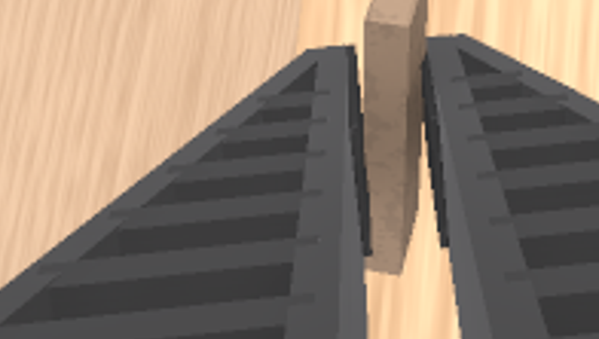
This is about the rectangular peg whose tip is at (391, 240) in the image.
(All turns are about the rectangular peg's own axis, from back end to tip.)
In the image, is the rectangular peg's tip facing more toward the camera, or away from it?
Away

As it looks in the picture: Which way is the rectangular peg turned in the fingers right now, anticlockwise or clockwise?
Clockwise

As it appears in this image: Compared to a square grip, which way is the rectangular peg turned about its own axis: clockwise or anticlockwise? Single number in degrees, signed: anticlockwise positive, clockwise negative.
-16
